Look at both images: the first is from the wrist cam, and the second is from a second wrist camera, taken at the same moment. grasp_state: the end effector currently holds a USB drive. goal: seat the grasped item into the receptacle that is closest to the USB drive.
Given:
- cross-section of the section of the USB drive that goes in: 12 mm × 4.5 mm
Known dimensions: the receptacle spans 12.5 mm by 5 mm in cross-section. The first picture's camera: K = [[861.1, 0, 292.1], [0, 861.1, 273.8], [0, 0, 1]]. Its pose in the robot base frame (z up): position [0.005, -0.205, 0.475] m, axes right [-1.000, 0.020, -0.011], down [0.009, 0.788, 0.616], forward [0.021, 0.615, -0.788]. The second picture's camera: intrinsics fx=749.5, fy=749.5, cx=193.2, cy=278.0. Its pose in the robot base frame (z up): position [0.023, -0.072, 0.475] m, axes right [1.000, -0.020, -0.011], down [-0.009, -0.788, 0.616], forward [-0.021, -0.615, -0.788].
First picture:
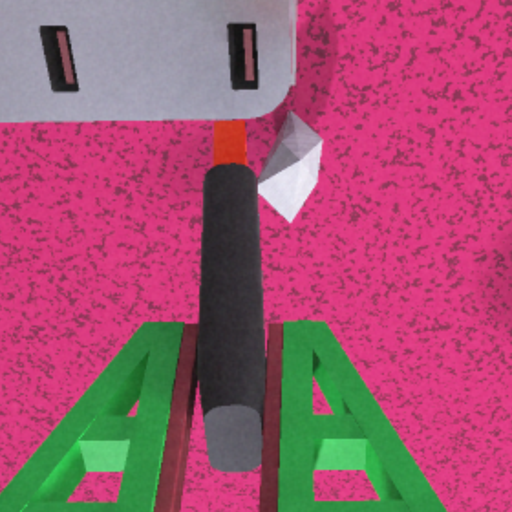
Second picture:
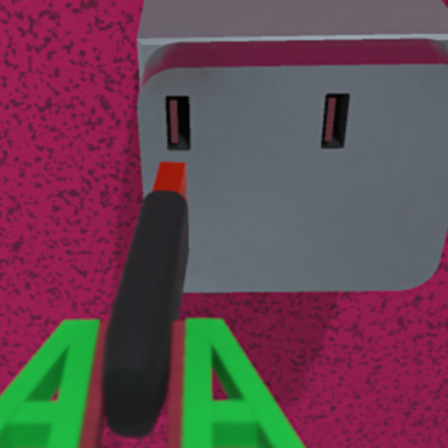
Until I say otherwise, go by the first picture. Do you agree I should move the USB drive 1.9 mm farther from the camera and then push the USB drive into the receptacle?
No. That move goes the wrong way. Swing the USB drive's tail end 4.4 degrees left and 3.2 degrees closer to the camera, pivoting on its leading end. Shift the USB drive 1.9 mm closer to the camera. Then slide it straight in.
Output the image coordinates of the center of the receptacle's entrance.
(243, 57)
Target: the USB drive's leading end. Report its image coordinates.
(231, 154)
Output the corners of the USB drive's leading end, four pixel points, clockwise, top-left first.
(213, 120), (244, 119), (249, 186), (219, 187)
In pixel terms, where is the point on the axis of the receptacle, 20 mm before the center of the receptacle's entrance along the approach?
(236, 110)
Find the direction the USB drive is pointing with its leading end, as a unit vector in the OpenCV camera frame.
[-0.06, -0.67, 0.74]
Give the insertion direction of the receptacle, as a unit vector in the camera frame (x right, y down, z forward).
[0.01, -0.62, 0.79]
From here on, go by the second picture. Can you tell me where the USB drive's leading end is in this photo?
(173, 192)
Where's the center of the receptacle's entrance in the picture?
(178, 123)
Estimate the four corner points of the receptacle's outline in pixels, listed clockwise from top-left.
(164, 95), (189, 95), (190, 150), (167, 150)
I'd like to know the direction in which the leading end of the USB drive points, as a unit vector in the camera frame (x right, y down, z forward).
[0.08, -0.56, 0.82]
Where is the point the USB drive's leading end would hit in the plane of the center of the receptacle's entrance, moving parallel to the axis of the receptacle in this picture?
(178, 115)
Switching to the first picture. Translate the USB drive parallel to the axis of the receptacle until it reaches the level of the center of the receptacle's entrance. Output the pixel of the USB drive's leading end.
(243, 67)
